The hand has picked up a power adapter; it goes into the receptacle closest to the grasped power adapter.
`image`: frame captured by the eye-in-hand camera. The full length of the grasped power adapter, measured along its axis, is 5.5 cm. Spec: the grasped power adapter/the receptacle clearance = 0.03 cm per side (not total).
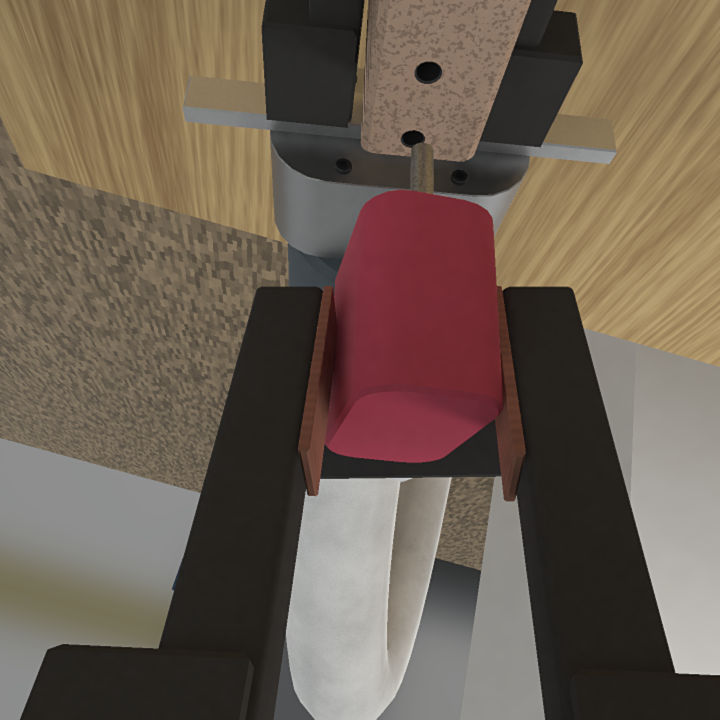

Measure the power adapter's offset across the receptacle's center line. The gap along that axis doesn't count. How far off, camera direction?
1.7 mm too far from the camera.
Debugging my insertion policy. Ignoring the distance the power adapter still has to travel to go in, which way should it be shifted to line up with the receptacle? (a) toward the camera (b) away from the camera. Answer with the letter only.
a
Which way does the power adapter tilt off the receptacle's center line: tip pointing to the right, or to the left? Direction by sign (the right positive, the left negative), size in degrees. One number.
0
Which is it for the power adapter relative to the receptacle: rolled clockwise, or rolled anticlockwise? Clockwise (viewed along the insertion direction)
clockwise
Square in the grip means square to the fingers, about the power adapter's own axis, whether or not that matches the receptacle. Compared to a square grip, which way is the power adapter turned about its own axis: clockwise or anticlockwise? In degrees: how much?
clockwise, 16°
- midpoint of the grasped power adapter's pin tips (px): (408, 179)
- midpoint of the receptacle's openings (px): (420, 108)
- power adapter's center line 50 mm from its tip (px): (405, 404)
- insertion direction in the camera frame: [0.04, -0.91, 0.42]
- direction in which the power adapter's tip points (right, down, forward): [0.04, -0.91, 0.42]
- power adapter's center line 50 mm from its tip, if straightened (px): (405, 404)
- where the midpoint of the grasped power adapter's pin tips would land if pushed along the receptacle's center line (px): (409, 114)
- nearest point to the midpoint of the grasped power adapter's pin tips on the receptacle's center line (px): (419, 174)
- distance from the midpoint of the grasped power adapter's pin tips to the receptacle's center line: 2.9 mm
